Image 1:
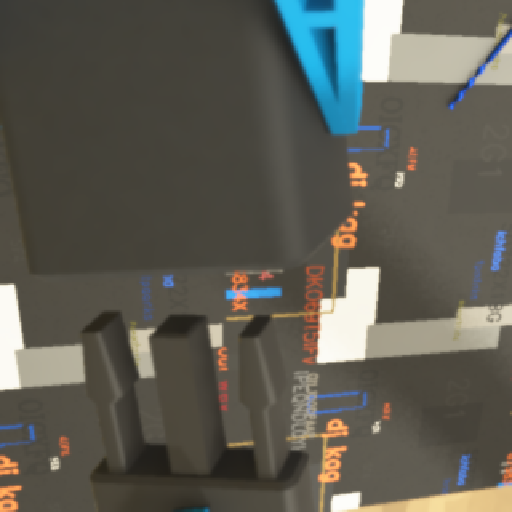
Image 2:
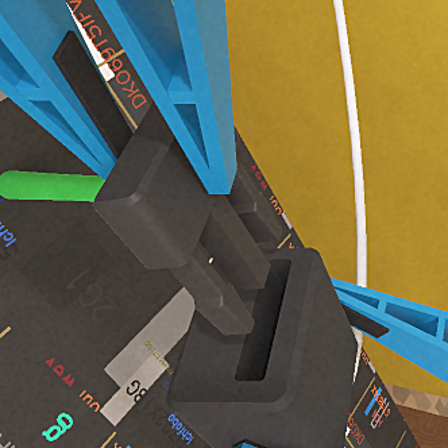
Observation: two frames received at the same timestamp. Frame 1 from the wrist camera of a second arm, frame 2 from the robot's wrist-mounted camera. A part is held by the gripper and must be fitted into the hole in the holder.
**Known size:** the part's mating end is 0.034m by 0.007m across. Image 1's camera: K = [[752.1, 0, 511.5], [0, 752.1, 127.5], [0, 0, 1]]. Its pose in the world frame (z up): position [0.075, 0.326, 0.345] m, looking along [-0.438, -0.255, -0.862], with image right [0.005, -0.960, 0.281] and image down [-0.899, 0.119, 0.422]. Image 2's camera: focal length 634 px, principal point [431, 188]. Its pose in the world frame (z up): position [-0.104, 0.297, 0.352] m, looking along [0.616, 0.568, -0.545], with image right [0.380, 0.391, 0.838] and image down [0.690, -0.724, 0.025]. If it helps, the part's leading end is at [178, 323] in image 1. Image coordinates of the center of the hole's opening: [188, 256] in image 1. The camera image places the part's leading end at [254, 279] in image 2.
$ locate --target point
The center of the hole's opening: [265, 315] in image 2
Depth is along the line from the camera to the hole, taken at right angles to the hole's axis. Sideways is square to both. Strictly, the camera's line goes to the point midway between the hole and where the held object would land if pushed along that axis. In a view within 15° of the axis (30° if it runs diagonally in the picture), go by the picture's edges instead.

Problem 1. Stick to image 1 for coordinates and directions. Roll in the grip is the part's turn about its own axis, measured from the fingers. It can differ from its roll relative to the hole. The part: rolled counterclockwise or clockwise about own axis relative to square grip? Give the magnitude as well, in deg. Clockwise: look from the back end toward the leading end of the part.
1° clockwise

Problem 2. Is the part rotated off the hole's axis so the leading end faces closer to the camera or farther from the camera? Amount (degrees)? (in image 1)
8° closer
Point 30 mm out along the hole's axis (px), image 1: [213, 421]
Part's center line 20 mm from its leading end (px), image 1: [194, 423]
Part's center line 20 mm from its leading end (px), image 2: [216, 224]
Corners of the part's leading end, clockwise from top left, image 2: [257, 232], [282, 230], [251, 333], [222, 335]
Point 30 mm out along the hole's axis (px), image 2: [221, 246]
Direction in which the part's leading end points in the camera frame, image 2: [0.23, 0.70, 0.68]
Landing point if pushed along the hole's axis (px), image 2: [269, 304]
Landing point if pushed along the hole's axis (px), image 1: [167, 258]

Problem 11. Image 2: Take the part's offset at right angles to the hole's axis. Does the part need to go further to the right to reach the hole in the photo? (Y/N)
N

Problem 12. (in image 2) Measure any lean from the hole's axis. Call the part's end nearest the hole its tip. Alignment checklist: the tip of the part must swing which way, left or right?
left

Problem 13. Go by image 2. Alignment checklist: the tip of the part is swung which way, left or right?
right
